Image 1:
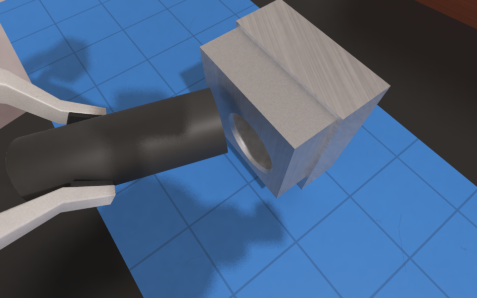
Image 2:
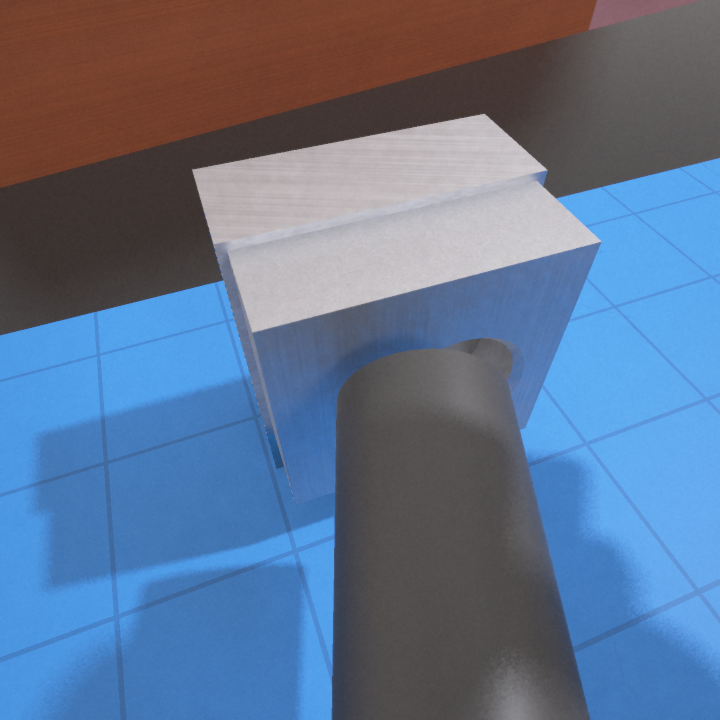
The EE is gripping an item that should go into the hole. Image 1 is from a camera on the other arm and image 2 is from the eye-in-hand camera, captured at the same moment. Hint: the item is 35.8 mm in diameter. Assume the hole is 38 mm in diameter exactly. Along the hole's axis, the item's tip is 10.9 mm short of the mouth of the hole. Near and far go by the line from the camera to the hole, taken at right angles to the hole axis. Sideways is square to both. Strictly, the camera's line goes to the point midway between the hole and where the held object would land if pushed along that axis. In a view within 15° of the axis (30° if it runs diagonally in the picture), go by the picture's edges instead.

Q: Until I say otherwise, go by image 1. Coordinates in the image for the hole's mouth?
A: [249, 144]
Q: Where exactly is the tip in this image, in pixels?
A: [218, 120]
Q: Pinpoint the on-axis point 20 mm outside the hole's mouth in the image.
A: [221, 162]
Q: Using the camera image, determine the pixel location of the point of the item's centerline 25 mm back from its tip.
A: [172, 133]
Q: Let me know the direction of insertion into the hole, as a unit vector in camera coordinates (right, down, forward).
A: [0.81, -0.53, 0.25]
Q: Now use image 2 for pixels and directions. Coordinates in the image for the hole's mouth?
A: [448, 397]
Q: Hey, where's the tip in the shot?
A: [422, 404]
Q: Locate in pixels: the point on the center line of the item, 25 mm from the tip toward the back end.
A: [435, 520]
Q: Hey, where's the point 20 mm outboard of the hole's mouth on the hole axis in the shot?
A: [487, 464]
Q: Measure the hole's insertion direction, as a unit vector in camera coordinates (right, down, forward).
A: [-0.34, -0.72, 0.61]
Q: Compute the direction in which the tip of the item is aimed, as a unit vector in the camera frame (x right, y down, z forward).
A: [-0.02, -0.77, 0.64]
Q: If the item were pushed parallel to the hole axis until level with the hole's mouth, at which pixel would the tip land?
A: [402, 366]
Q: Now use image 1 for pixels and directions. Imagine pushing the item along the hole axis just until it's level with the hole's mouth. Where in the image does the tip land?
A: [234, 110]
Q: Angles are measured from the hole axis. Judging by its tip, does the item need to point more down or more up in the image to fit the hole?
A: up
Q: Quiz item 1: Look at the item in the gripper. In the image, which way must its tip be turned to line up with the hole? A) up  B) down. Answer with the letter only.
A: A
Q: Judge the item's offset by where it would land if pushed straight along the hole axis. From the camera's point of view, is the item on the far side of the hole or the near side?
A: The near side
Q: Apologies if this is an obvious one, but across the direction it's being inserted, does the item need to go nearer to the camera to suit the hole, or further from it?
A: further
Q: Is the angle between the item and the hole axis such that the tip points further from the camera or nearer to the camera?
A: Nearer
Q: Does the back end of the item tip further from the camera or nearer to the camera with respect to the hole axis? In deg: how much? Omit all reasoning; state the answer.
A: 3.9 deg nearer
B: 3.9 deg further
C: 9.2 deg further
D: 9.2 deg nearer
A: C
